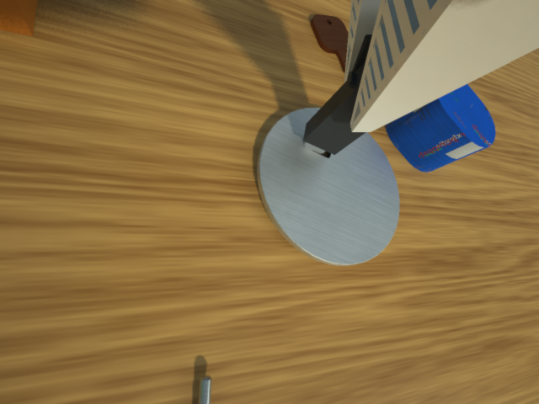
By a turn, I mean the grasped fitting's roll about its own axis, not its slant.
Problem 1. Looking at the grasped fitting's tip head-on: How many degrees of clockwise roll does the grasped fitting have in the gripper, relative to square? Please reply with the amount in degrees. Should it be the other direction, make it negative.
-13
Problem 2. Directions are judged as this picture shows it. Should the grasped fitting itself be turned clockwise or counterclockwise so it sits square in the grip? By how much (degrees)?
13 degrees counterclockwise
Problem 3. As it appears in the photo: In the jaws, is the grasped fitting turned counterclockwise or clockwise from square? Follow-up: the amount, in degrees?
13 degrees clockwise
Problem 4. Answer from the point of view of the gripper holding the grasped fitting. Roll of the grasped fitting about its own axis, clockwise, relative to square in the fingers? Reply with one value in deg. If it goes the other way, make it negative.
13
